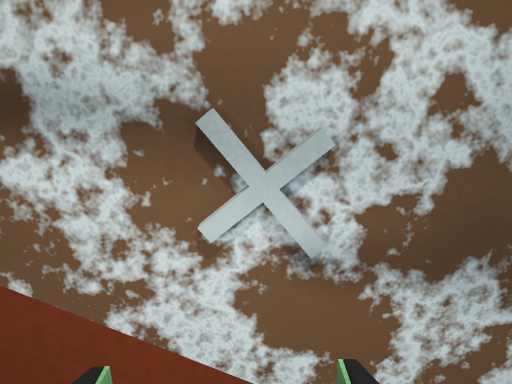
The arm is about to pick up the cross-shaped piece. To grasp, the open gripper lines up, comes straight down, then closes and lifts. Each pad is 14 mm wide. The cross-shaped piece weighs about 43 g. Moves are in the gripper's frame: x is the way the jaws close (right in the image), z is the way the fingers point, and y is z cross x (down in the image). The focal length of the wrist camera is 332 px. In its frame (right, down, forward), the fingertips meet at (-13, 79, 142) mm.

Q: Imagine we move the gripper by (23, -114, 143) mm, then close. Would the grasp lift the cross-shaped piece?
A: No

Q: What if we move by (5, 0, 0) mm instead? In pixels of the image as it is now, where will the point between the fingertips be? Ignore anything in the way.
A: (237, 375)

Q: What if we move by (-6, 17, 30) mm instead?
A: (218, 356)

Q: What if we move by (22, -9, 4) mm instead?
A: (274, 349)

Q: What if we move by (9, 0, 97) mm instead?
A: (248, 266)
